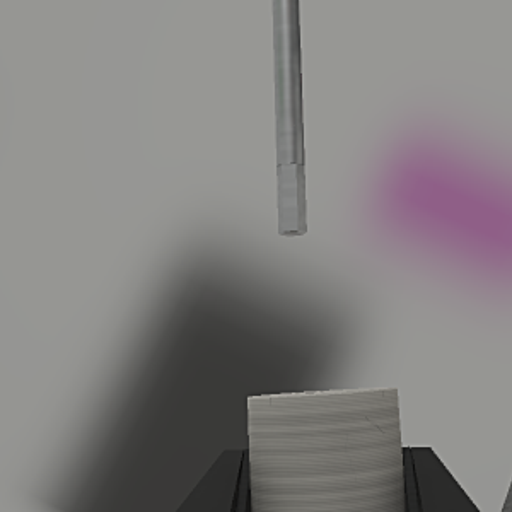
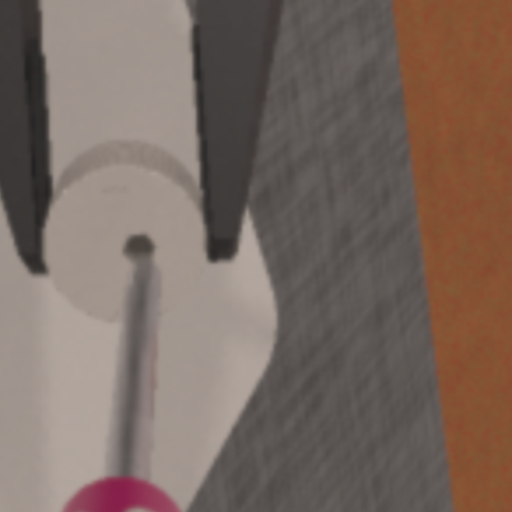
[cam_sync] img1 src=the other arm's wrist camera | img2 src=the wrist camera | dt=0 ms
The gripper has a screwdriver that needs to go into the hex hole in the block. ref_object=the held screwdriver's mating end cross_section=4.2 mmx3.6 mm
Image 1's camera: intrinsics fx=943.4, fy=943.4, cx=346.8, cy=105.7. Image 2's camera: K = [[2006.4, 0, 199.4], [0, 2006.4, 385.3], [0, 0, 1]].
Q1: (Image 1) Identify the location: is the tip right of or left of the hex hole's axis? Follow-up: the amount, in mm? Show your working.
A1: Tip at (292, 234), hex hole at (309, 392)
Gap along the axis ≈ 22.0 mm
Pushed straight in, it lands at (300, 394)
Its miss has a component of 9.1 px left
Scale that way ≈ 7.2 px/mm
Offset = 9.1 / 7.2 = 1.3 mm
Answer: 1.3 mm left
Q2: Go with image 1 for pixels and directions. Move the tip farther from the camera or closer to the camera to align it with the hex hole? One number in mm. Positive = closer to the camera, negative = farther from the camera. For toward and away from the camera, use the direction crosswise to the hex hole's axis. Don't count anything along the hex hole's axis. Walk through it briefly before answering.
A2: Image 1: tip at (292, 234), hex hole at (309, 392)
Image 2: tip at (144, 273), hex hole at (139, 249)
Let g be the gap along the axis, d the offset away from image 1's camera, and s the offset to the right in image 1
s ≈ -1.3 mm
In image 1 it looks 22.0 mm out along the axis: 1.0 g + 0.02 d = 22.0
In image 2 it looks 2.8 mm out along the axis: 0.27 g + 0.95 d + 0.17 s = 2.8
Solving: g = 22.1 mm, d = -3.1 mm
Answer: -3.1
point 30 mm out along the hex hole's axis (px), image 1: (298, 183)
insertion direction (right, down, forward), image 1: [0.06, 0.96, -0.27]
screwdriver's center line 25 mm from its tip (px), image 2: (138, 341)
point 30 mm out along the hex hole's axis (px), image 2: (136, 318)
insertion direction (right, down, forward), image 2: [-0.02, -0.33, 0.94]
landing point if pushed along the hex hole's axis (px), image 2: (146, 225)
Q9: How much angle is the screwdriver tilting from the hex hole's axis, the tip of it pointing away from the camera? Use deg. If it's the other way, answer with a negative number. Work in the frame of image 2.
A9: -1
